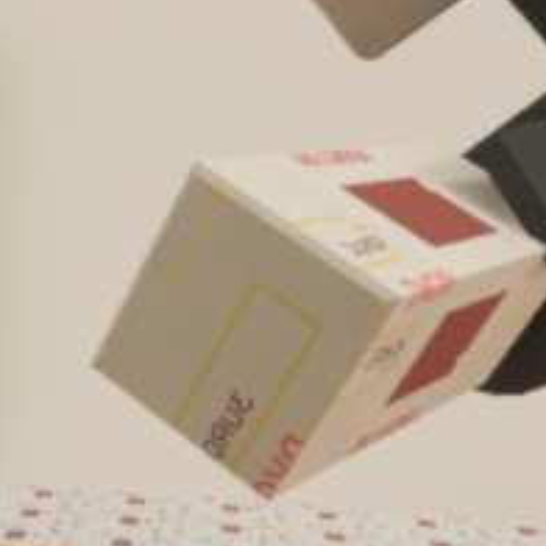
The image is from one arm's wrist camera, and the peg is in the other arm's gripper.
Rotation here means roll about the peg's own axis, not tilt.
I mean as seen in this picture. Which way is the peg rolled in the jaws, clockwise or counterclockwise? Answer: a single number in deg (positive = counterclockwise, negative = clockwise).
23.7
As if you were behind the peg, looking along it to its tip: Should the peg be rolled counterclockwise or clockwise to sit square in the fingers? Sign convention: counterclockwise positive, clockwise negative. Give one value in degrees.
23.7
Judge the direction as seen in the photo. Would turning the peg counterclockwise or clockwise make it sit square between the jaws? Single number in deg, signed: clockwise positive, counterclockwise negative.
23.7
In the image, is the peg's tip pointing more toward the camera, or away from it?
Toward
